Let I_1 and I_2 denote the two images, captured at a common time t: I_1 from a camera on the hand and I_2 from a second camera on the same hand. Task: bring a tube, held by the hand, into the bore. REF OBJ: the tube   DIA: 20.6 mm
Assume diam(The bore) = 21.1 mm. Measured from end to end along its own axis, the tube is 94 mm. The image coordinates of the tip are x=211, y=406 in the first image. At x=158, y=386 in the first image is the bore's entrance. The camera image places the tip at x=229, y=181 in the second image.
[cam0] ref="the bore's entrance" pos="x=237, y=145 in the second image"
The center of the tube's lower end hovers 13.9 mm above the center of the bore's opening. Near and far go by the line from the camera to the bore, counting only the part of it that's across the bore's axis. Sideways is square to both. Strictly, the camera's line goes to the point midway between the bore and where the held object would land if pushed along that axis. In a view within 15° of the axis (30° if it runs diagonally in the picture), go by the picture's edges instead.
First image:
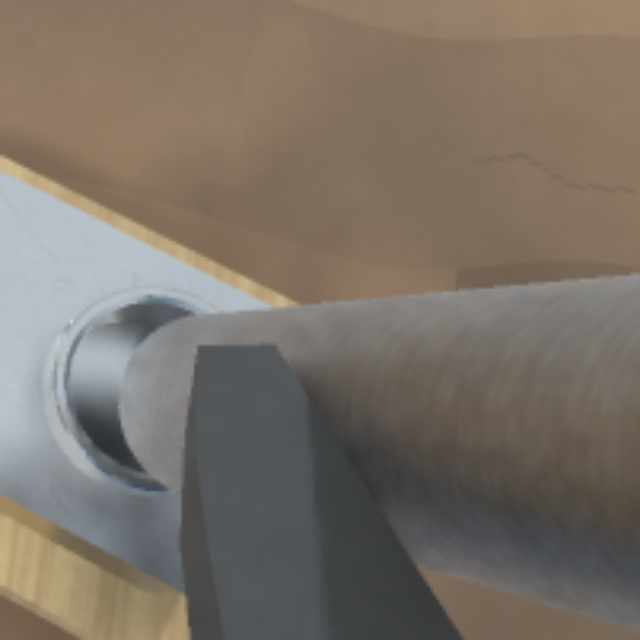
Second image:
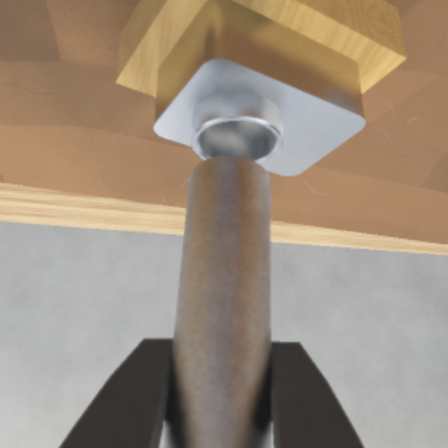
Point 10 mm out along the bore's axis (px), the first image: x=179, y=375
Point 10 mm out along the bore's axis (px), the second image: x=237, y=176
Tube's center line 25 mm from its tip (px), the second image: x=225, y=267
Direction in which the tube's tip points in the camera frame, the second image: [0.01, -0.83, 0.56]
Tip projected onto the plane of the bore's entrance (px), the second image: x=229, y=136
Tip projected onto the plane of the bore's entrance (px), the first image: x=179, y=419
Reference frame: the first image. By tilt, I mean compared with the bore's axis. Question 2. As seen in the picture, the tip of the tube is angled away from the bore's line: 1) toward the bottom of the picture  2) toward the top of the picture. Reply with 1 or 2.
2
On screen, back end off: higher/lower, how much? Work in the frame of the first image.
Lower, 8°
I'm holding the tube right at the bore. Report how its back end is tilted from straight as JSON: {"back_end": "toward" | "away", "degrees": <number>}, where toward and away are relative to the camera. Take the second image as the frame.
{"back_end": "toward", "degrees": 8}
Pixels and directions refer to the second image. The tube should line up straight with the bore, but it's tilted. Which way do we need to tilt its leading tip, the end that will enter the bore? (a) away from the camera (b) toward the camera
b
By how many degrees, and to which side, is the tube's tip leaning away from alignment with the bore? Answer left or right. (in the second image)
2 degrees, right
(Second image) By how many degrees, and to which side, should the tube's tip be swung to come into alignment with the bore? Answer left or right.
2 degrees, left
